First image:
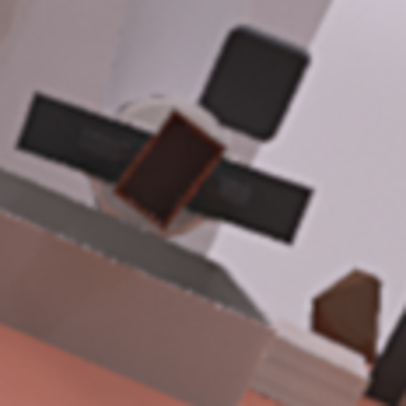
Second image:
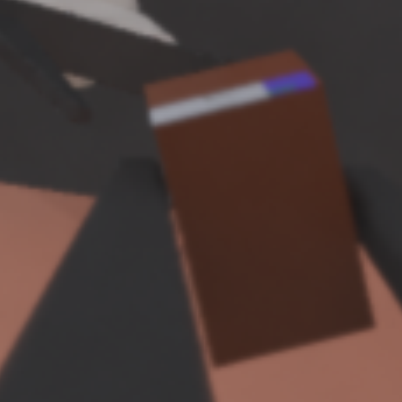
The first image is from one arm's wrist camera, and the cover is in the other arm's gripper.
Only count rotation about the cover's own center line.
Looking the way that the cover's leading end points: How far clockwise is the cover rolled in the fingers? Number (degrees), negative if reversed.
-17

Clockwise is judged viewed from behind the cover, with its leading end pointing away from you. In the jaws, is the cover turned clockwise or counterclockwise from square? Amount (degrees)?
counterclockwise, 17 degrees

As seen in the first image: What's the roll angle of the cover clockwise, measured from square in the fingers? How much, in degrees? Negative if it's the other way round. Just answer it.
17
